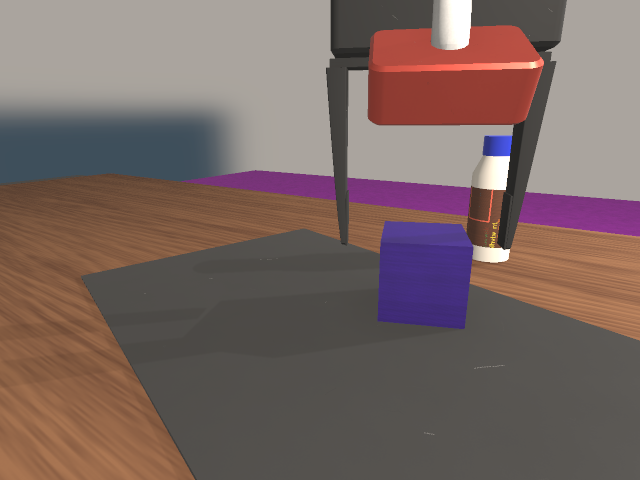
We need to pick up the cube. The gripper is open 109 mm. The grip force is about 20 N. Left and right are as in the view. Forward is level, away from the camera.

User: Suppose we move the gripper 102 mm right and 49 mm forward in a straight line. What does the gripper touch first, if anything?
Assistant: The cube
